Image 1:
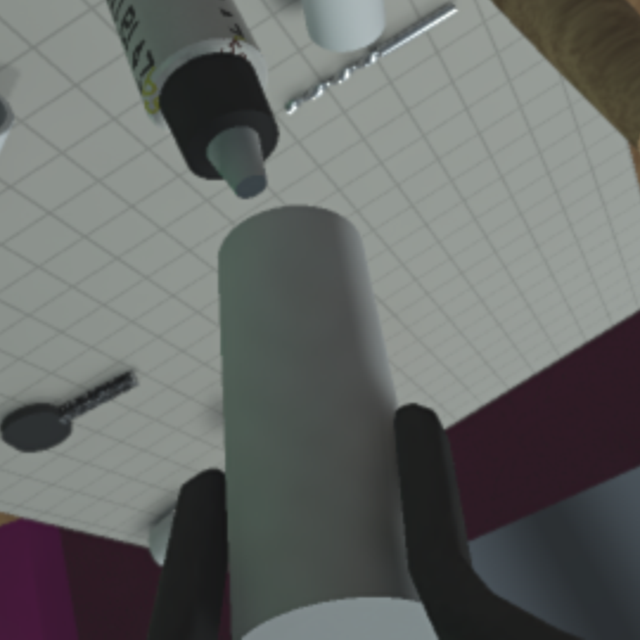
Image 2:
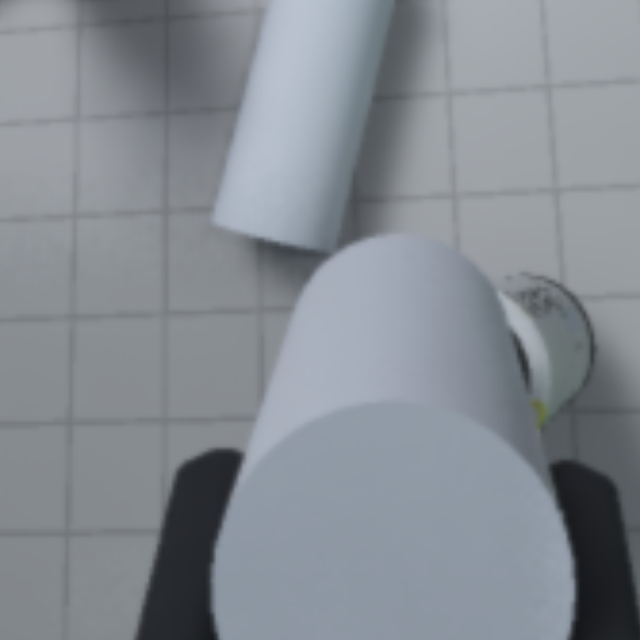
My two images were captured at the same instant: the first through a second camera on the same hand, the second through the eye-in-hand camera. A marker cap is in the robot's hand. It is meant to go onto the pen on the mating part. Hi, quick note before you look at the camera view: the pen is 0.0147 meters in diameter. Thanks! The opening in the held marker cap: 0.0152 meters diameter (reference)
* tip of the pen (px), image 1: [251, 187]
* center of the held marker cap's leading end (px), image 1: [290, 255]
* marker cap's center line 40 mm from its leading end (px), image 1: [335, 603]
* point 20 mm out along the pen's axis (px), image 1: [309, 316]
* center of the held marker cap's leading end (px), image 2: [399, 346]
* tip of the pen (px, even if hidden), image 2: [422, 394]
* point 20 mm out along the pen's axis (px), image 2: [371, 418]
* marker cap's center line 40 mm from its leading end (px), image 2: [393, 558]
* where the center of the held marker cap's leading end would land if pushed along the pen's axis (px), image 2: [420, 340]
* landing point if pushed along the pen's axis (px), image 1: [266, 201]
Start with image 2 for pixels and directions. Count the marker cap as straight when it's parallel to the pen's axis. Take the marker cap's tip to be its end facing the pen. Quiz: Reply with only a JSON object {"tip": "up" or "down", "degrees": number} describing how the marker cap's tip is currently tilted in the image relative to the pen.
{"tip": "up", "degrees": 12}
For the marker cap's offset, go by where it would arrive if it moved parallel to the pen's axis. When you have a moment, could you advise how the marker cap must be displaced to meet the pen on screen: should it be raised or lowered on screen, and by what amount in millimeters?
Lowered, 4 mm
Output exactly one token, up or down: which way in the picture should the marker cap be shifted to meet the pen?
down
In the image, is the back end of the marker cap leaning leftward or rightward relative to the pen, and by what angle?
Rightward, 11°
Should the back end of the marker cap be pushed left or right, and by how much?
Left, 11°
